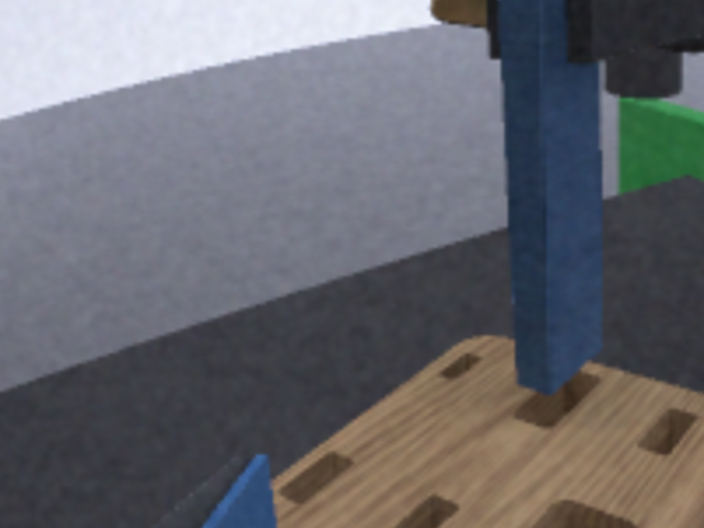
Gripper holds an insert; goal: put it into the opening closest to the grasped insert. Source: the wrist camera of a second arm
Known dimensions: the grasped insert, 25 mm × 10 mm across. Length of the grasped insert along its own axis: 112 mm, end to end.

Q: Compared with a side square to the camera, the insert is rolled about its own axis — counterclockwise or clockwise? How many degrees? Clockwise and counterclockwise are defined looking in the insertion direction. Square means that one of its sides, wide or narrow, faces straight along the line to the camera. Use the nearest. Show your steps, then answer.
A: Across its tip, its midline runs from [542, 360] to [578, 370]
Square to the camera, that would run from [539, 366] to [581, 365]
So it's rolled about 32° clockwise
Answer: Clockwise, 32°
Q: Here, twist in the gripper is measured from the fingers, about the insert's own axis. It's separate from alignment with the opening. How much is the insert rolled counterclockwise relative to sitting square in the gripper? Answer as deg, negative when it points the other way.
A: -7
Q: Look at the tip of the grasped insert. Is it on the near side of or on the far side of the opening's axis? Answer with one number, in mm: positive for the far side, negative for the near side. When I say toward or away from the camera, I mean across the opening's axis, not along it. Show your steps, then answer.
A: Tip at [560, 365], opening at [558, 396]
Gap along the axis ≈ 11.9 mm
Pushed straight in, it lands at [561, 406]
Its miss has a component of 9.6 px to the near side
Scale that way ≈ 2.21 px/mm
Offset = 9.6 / 2.21 = 4.3 mm
Answer: -4.3
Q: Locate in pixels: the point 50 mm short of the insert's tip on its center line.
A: [555, 167]
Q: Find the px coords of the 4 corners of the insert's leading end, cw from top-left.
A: [514, 384], [568, 338], [603, 347], [551, 396]
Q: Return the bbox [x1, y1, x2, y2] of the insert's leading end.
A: [514, 338, 603, 396]
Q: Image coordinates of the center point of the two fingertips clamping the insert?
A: [537, 8]
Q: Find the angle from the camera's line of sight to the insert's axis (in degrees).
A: 59°
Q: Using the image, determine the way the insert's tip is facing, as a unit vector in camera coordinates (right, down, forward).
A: [0.02, 0.87, 0.49]
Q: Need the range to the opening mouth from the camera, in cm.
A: 22.2 cm
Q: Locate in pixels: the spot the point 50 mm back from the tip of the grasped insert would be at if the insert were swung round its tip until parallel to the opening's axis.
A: [555, 166]
